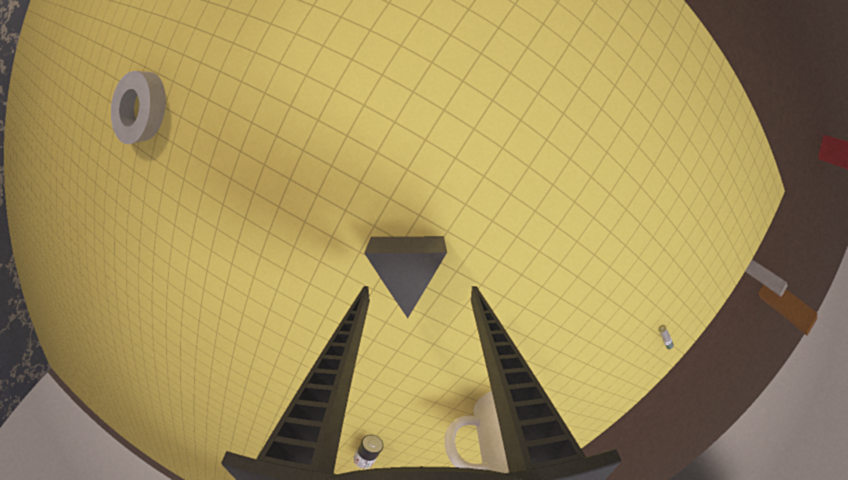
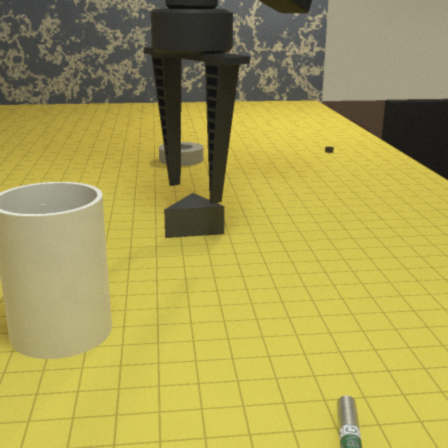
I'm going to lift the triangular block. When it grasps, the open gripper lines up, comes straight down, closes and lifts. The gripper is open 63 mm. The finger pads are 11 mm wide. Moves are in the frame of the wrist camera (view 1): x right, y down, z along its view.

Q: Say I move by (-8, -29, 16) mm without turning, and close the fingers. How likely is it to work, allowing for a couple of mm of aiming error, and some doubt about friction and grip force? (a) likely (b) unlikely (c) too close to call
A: a

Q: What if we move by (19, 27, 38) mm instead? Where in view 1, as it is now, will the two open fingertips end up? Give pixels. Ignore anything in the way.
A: (404, 320) and (487, 318)

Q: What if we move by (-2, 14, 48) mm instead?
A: (378, 300) and (459, 300)

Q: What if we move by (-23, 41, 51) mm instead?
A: (354, 331) and (432, 332)
